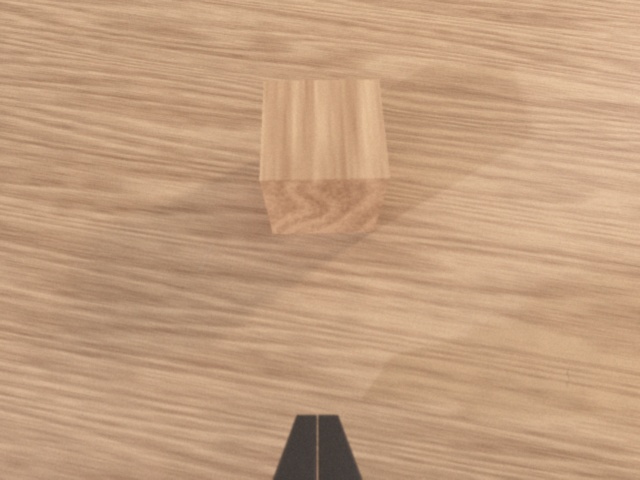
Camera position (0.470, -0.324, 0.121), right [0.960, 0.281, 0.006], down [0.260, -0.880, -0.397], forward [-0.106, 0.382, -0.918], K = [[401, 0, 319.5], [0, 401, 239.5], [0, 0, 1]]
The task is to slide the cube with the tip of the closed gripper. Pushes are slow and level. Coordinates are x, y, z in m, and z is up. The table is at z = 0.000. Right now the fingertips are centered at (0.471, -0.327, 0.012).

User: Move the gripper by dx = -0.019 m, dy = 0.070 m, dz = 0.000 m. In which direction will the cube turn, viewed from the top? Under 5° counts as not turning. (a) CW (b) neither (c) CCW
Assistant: b
